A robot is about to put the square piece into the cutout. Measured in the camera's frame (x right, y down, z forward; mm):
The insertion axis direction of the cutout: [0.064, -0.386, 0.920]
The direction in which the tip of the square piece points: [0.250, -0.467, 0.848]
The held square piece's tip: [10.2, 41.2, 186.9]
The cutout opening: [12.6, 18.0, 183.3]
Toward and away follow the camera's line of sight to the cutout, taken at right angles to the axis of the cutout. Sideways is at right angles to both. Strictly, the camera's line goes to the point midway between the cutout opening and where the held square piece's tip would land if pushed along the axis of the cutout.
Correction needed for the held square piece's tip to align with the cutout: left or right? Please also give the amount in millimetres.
2 mm right

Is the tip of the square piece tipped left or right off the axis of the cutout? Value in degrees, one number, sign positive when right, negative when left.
+11

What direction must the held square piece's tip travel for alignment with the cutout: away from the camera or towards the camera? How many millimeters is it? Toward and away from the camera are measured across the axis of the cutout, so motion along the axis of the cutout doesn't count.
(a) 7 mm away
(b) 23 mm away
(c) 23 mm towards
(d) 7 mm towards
c

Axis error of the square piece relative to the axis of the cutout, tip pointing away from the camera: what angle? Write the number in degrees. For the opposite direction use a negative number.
-6
